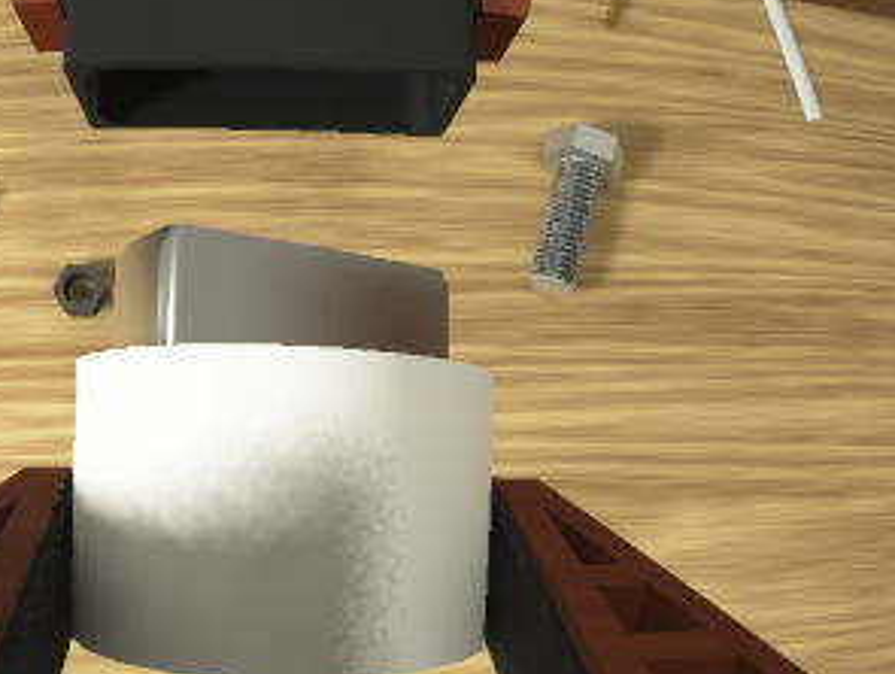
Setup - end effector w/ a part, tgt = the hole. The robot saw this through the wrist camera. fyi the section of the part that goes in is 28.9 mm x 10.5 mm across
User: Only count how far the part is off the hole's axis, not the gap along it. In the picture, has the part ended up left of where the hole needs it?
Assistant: No
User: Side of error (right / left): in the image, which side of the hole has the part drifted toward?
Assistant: Right
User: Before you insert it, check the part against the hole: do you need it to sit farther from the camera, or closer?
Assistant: Farther
